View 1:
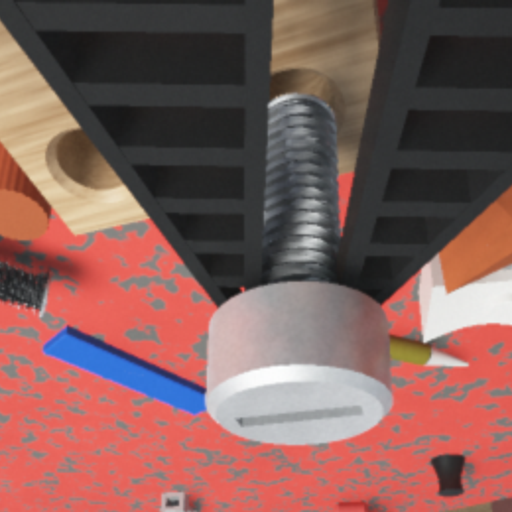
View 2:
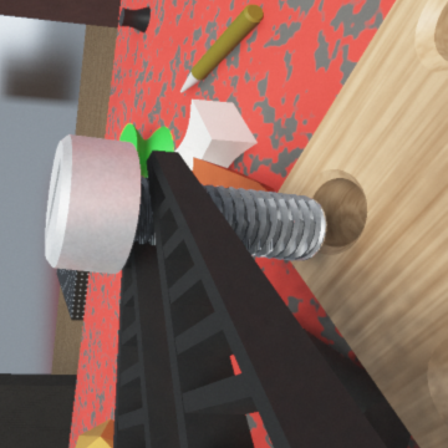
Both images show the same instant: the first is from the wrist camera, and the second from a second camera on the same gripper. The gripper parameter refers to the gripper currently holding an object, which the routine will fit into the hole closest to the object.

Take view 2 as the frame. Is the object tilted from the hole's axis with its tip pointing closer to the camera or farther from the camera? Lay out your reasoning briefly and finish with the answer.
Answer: If it were straight, the object would be seen about 51° from end-on
It's seen about 53° from end-on
Its back end leans 53 - 51 = 2° farther from the camera, so its tip points closer to the camera
Answer: closer
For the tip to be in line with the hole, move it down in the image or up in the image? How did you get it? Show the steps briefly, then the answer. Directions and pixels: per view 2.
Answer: Tip at (302, 228), hole at (328, 212)
Gap along the axis ≈ 8.9 mm
Pushed straight in, it lands at (337, 230)
Its miss has a component of 18.2 px down in the image
Scale that way ≈ 4.09 px/mm
Offset = 18.2 / 4.09 = 4.4 mm
Answer: up
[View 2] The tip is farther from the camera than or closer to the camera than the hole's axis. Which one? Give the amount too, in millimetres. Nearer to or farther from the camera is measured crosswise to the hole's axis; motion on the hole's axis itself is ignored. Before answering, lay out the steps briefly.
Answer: View 2: tip at (302, 228), hole at (328, 212)
View 1: tip at (295, 125), hole at (293, 115)
Let g be the gap along the axis, d the offset away from view 2's camera, and s the offset downward in view 2
s ≈ 4.5 mm
In view 2 it looks 4.6 mm out along the axis: 0.75 g + 0.66 d - 0.02 s = 4.6
In view 1 it looks 0.4 mm across the axis (right is positive): 0.79 d + 0.62 s = 0.4
Solving: g = 8.9 mm, d = -3.0 mm
Answer: closer, 3.0 mm
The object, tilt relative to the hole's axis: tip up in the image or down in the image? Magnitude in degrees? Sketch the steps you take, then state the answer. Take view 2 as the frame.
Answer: Tip at (302, 228)
50 mm back along its center line: (97, 205)
If it were straight, that would be at (98, 217)
The difference has a component of 11.7 px up in the image
At about 4.38 px/mm, that's 11.7 / 4.38 = 2.7 mm
Its back end leans asin(2.7 / 50) = 3° that way, so its tip points down in the image
Answer: down, 3°
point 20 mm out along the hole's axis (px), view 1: (293, 191)
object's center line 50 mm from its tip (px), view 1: (297, 359)
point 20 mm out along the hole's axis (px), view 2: (252, 207)
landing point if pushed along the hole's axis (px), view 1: (295, 92)
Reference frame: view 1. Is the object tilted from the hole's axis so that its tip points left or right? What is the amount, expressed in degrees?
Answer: 0°
